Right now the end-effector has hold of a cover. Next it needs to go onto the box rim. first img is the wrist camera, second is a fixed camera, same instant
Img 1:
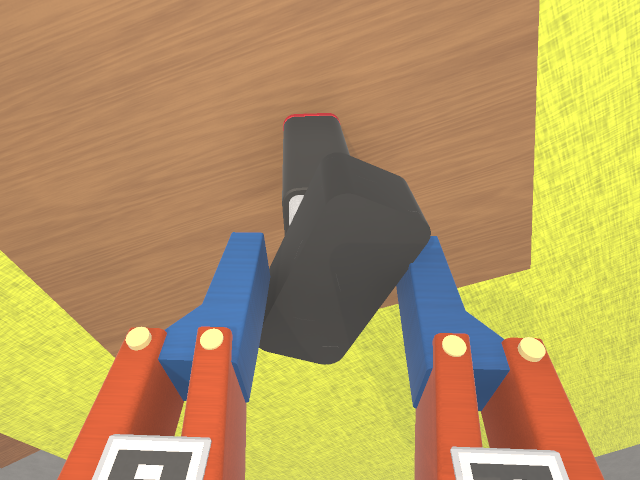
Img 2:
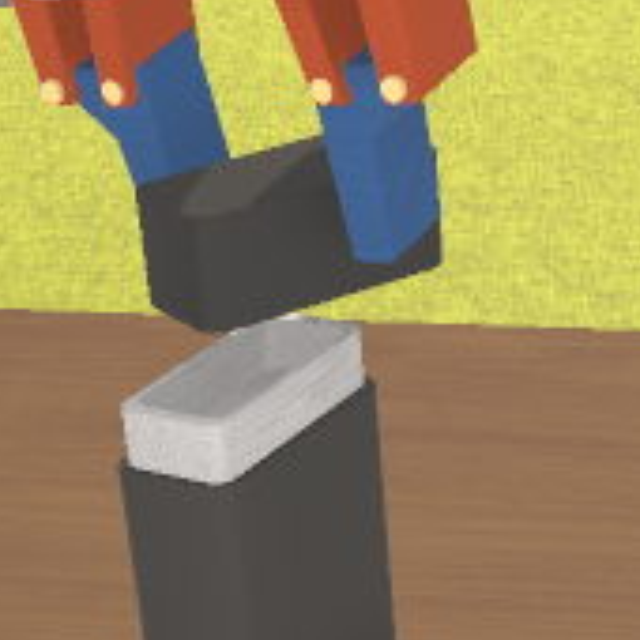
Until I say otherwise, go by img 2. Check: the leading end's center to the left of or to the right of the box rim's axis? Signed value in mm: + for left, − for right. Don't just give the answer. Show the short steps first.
Leading end at (297, 282), box rim at (243, 365)
Gap along the axis ≈ 9.1 mm
Pushed straight on, it lands at (302, 326)
Its miss has a component of 62.5 px right
Scale that way ≈ 5.08 px/mm
Offset = 62.5 / 5.08 = 12.3 mm
Answer: -12.3

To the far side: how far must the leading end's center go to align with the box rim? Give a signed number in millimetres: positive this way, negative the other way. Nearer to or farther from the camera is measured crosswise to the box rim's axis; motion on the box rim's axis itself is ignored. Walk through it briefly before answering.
Img 2: leading end at (297, 282), box rim at (243, 365)
Img 1: leading end at (328, 242), box rim at (326, 274)
Let g be the gap along the axis, d the offset away from img 2's camera, and s the offset to the right in img 2
s ≈ 12.3 mm
In img 2 it looks 14.8 mm out along the axis: 0.92 g + 0.38 d - 0.01 s = 14.8
In img 1 it looks -9.5 mm out along the axis: 0.67 g - 0.64 d - 0.38 s = -9.5
Solving: g = 9.1 mm, d = 17.1 mm
Answer: -17.1

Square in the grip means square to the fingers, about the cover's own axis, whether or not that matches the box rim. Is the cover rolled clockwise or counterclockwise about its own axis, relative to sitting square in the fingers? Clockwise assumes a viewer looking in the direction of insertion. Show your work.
Across its leading end, its midline runs from (174, 319) to (415, 246)
Square in the fingers, that would run from (217, 332) to (372, 236)
So it's rolled about 25° clockwise
Answer: Clockwise

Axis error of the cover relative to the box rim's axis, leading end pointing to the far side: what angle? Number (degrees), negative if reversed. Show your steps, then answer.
Leading end at (297, 282)
20 mm back along its center line: (287, 181)
If it were straight, that would be at (288, 182)
The difference has a component of 0.6 px to the far side
At about 1.74 px/mm, that's 0.6 / 1.74 = 0.3 mm
Its tail end leans asin(0.3 / 20) = 1° that way, so its leading end points to the near side
Answer: -1

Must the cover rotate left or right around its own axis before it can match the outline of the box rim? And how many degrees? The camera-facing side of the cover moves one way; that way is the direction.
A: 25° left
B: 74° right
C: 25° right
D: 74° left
C

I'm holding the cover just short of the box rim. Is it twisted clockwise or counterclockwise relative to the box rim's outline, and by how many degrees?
Clockwise, 25 degrees.

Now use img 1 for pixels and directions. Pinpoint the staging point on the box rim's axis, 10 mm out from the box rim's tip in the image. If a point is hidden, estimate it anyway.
(328, 294)

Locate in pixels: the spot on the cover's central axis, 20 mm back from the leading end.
(334, 287)

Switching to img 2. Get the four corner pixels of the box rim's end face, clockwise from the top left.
(114, 408), (266, 308), (365, 324), (217, 428)

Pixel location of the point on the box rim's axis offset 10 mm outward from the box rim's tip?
(237, 316)

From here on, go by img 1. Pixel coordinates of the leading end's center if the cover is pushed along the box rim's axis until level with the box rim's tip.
(326, 226)

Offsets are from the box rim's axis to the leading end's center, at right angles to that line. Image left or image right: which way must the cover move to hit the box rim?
Image left
